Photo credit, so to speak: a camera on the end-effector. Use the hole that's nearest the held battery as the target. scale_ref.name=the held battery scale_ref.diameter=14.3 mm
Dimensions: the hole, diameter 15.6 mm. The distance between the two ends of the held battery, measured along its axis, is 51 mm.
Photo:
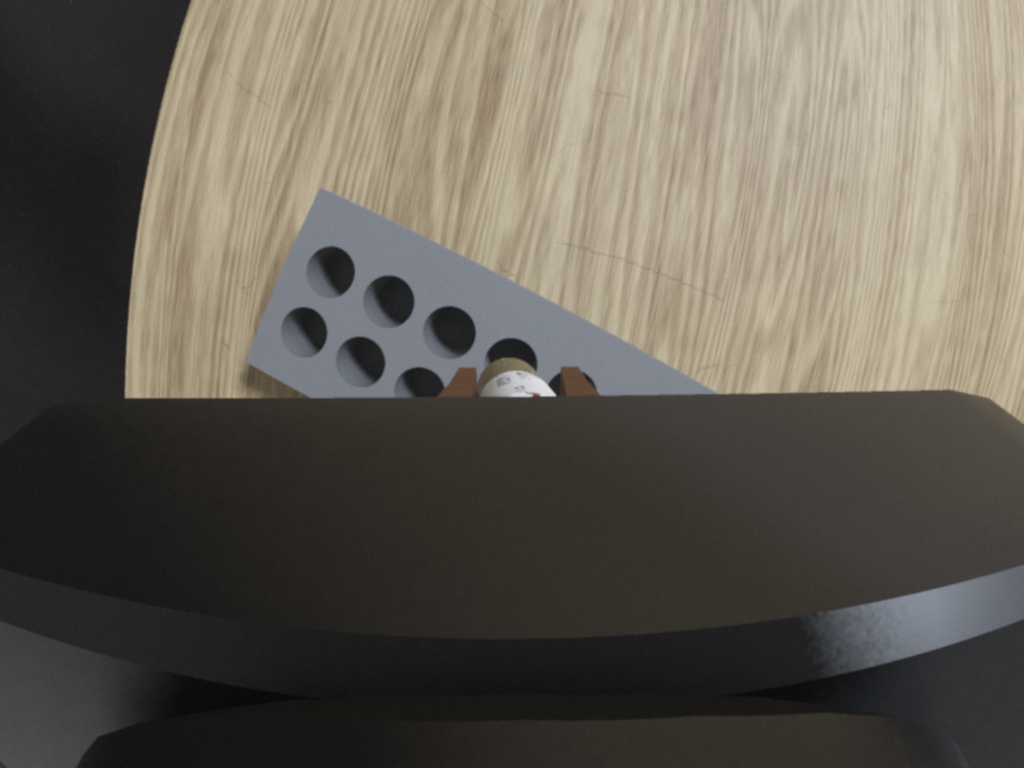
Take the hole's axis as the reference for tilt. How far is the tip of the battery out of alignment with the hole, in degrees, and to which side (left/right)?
4 degrees, left
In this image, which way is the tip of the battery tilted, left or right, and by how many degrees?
Left, 4 degrees
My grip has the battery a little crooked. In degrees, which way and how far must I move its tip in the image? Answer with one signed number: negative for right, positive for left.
-4°
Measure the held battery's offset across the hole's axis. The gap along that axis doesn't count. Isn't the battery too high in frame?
Yes
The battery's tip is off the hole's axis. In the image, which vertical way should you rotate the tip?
Up
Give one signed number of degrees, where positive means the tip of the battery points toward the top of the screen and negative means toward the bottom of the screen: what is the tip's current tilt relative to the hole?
-3
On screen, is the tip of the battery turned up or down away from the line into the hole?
down
